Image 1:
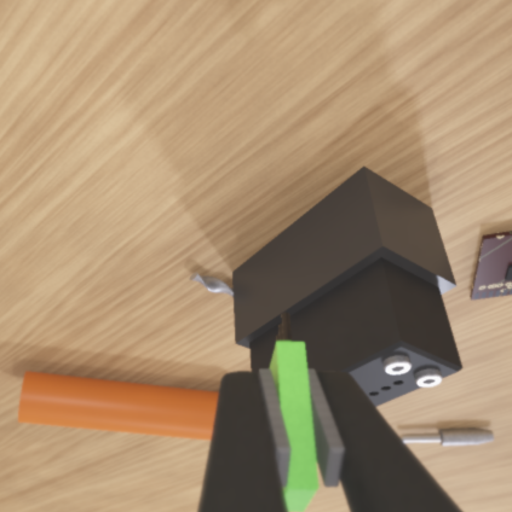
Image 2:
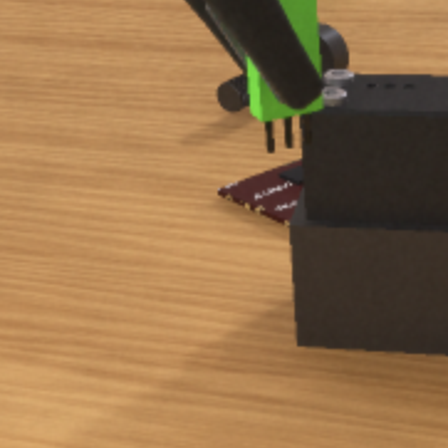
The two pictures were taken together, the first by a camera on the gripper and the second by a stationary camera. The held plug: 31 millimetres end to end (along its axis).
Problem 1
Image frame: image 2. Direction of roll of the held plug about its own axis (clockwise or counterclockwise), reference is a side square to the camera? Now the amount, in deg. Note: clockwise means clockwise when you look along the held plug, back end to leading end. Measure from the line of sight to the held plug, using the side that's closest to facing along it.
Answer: 23.6 deg counterclockwise
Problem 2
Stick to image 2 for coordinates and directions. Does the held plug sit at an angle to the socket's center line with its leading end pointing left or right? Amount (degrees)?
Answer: 0.2 deg right
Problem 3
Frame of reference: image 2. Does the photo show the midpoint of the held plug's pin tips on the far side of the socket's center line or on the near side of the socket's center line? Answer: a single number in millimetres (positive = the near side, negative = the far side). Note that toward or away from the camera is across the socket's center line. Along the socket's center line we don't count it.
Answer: +40.8
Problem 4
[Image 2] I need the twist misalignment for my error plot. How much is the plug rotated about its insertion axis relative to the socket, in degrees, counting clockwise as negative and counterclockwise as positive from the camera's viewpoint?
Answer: 33.6°
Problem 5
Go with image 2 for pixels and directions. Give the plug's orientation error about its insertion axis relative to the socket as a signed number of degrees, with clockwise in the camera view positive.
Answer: -33.6°
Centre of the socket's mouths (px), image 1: (385, 388)
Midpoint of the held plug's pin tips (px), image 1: (282, 325)
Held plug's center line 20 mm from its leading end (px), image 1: (290, 433)
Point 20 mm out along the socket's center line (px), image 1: (403, 475)
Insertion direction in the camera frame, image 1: [0.02, -0.82, 0.57]
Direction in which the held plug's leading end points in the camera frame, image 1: [0.04, -0.81, 0.58]
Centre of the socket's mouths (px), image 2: (389, 85)
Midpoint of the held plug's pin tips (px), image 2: (289, 147)
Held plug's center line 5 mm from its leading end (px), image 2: (287, 120)
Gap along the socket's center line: 4.8 mm
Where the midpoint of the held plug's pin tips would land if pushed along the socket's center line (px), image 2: (291, 173)
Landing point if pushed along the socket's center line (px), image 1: (280, 303)
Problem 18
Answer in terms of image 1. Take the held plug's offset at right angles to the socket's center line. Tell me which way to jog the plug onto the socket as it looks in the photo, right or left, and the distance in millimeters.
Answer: Right, 17.7 millimeters
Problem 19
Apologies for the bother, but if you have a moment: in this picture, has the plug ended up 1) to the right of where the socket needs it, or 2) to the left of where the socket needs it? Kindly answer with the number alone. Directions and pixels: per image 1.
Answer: 2
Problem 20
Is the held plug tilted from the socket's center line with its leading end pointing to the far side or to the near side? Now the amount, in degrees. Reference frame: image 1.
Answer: 1.2 deg to the far side
